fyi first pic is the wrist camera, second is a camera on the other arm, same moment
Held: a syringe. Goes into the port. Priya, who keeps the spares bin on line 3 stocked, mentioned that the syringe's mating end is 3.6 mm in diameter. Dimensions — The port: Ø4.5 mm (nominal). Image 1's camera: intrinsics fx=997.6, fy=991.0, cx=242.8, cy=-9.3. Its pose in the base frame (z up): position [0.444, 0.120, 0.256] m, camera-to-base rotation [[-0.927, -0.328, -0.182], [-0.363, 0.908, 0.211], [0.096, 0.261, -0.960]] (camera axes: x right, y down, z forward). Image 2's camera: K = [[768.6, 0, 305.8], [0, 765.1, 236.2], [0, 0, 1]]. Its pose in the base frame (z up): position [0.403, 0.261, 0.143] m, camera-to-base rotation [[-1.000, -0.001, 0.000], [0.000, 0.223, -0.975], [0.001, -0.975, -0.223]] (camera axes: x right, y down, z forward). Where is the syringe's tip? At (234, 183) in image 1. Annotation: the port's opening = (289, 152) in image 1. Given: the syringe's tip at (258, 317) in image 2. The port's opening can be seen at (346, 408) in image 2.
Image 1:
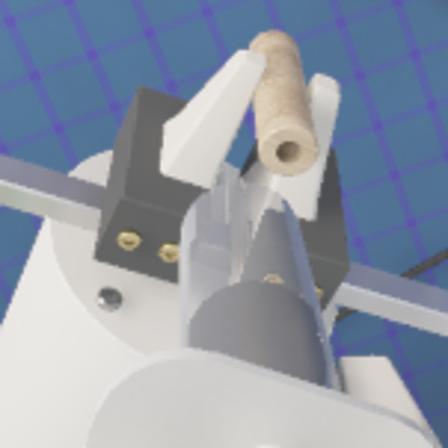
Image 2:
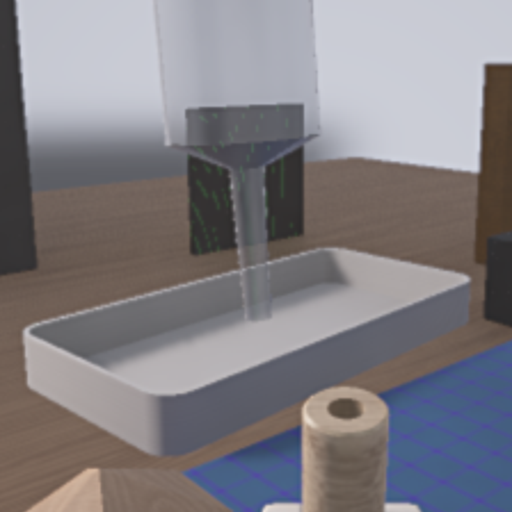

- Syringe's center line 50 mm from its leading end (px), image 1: (255, 361)
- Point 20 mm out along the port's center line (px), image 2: (349, 251)
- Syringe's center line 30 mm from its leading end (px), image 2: (236, 39)
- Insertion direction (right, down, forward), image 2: [0.00, 0.93, 0.36]
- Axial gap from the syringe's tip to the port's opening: 12.6 mm
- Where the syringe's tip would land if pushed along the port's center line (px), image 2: (260, 414)
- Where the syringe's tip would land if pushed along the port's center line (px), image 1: (231, 140)

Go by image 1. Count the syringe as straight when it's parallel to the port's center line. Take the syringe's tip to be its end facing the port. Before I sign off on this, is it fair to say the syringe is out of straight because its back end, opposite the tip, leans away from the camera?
No

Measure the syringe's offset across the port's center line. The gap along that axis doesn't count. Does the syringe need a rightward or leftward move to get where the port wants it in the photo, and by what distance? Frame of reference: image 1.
Rightward, 9.4 mm

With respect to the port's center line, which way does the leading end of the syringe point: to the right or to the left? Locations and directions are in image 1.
Left

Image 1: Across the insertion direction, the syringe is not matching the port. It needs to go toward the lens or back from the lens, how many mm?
Back from the lens, 3.5 mm.

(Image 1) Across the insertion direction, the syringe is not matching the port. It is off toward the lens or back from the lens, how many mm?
Toward the lens, 3.5 mm.

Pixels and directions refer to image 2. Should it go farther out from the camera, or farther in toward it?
Farther out from the camera, 1.2 mm.
